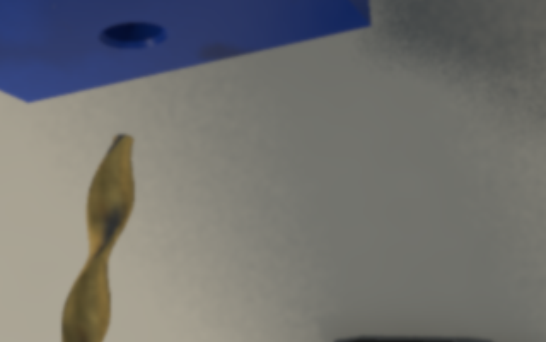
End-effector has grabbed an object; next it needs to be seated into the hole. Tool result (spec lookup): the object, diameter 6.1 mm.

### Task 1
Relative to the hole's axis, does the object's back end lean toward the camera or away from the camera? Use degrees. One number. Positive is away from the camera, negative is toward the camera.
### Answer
+1
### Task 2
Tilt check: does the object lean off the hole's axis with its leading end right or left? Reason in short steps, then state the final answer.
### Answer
Leading end at (123, 139)
20 mm back along its center line: (91, 291)
If it were straight, that would be at (127, 294)
The difference has a component of 36.0 px left
At about 7.98 px/mm, that's 36.0 / 7.98 = 4.5 mm
Its back end leans asin(4.5 / 20) = 13° that way, so its leading end points right
So: right
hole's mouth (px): (133, 36)
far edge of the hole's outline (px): (133, 47)
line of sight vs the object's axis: 76°
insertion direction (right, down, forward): [-0.01, -0.97, 0.23]
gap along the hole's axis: 12.9 mm
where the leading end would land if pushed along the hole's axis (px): (120, 46)
